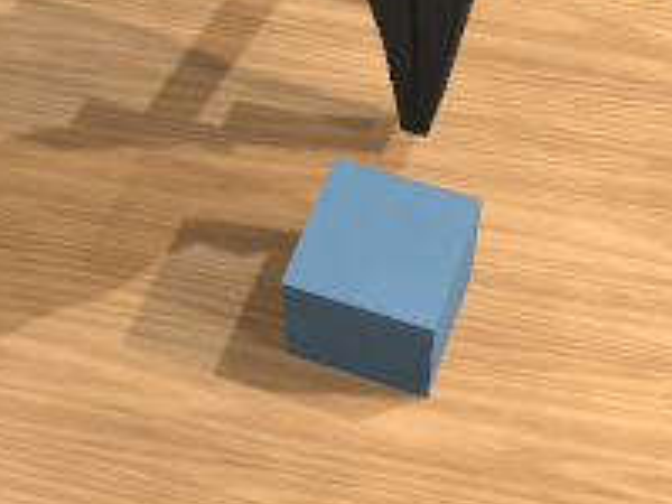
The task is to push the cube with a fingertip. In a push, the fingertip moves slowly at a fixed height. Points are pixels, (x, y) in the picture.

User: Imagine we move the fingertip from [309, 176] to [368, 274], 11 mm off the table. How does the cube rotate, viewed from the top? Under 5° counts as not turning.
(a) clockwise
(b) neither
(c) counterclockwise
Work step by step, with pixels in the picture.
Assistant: In the picture, it goes mostly down.
The center of mass is at [382, 279]. Projected to the push's height, it's at [381, 296].
The push's line passes through the center of mass.
Pushing down, through the center of mass, slides it with almost no turn.
Answer: b
